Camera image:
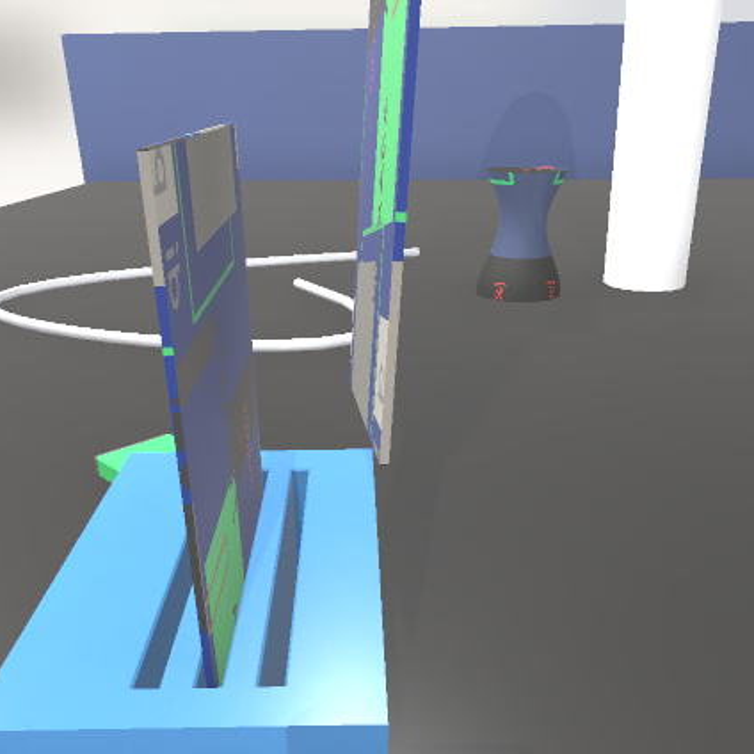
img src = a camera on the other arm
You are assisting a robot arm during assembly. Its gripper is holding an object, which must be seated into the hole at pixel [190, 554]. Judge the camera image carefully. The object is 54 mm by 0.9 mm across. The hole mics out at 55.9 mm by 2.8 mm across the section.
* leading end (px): (364, 414)
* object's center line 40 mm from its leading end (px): (386, 46)
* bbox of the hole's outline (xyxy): [132, 470, 228, 687]
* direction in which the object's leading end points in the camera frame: [-0.06, 0.95, 0.31]
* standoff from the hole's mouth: 20.2 mm
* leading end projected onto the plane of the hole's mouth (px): (365, 556)
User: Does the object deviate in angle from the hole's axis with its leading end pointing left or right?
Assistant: left
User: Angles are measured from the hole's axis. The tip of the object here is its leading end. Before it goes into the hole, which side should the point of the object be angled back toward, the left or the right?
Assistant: It should be angled back toward the right.
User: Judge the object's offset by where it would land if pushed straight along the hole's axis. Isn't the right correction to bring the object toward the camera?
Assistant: No
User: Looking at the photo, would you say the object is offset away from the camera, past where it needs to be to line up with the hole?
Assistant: No
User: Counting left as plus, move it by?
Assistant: 23.5 mm
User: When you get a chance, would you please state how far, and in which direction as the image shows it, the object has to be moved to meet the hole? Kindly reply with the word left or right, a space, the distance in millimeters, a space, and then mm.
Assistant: left 23.5 mm
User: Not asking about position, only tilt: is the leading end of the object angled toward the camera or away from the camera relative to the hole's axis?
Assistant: toward
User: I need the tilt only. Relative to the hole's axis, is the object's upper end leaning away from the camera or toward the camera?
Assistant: away
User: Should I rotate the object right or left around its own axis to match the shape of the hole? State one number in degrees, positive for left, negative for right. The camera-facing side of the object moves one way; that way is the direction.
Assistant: 3
